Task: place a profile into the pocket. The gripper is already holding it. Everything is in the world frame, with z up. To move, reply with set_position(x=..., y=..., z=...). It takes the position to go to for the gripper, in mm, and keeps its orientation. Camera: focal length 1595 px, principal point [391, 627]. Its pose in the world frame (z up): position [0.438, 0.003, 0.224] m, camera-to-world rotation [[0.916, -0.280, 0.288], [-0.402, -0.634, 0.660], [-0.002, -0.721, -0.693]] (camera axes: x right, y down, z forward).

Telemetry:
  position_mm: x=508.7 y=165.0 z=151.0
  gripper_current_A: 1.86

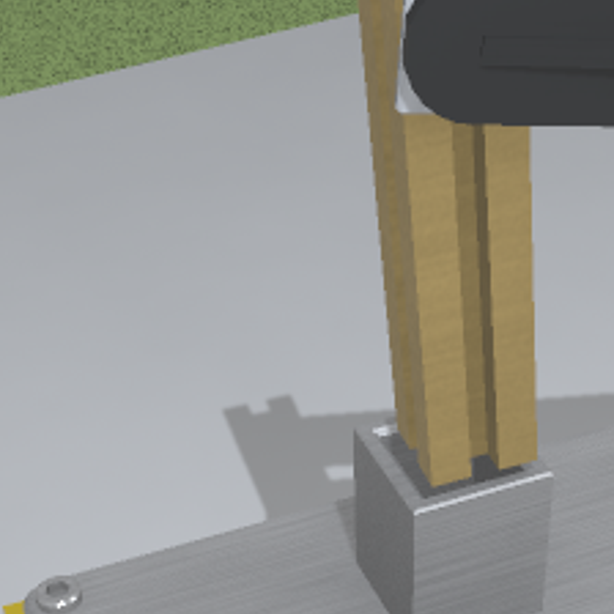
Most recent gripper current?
1.86 A
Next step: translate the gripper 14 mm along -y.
set_position(x=508.7, y=151.0, z=151.0)
